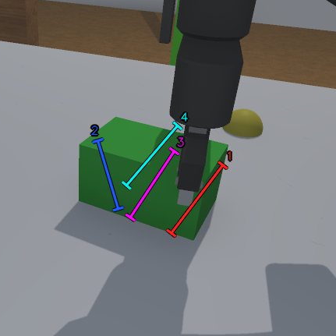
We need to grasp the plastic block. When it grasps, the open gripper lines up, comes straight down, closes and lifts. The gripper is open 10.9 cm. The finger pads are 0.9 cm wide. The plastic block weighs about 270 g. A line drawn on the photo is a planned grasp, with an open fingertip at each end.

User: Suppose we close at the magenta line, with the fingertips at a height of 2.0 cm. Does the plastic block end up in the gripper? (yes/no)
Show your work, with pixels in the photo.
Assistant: Open fingertips: (130, 217) and (174, 151)
Way in: clear.
The fingers overlap it by 3.1 cm from their tips.
Width at the pads: 6.1 cm
Once gripped, the pads press on it head-on.
Weight: about 270 g
Center of mass: (151, 173), 0.4 cm horizontally from the middle of where it's gripped
The pads can hold that.
Answer: yes
